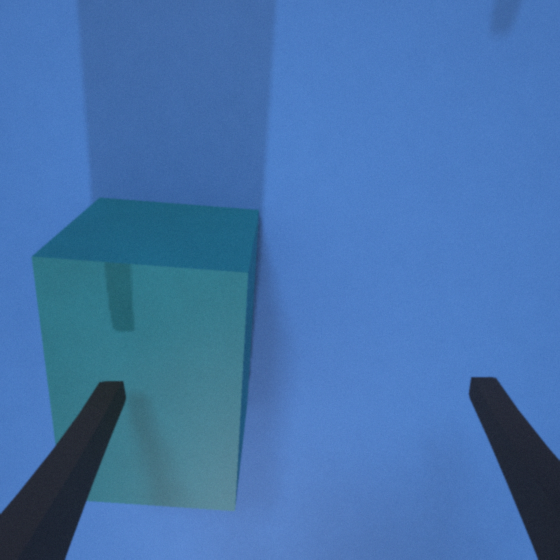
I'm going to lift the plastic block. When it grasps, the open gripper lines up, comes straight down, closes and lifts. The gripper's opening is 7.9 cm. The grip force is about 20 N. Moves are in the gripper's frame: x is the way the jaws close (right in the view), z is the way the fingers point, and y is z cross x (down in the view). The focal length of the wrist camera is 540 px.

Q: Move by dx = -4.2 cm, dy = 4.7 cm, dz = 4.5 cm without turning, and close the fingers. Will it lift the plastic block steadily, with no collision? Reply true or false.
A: true
